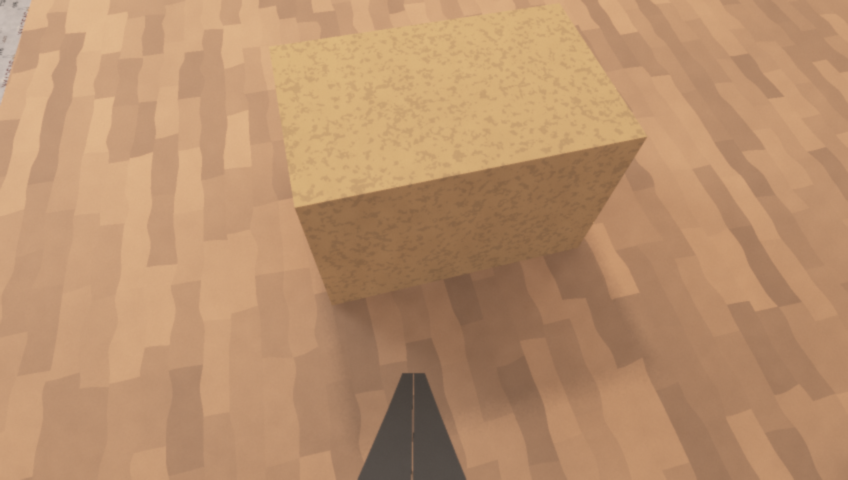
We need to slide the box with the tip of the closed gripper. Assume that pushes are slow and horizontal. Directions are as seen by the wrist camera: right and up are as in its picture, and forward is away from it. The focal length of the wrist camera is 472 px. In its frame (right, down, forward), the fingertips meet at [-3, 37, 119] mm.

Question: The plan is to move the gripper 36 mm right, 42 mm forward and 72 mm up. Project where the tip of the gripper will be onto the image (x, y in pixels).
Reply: [520, 137]

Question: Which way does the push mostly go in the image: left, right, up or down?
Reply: up

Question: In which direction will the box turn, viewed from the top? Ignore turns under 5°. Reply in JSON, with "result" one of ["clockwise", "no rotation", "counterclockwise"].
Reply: {"result": "counterclockwise"}
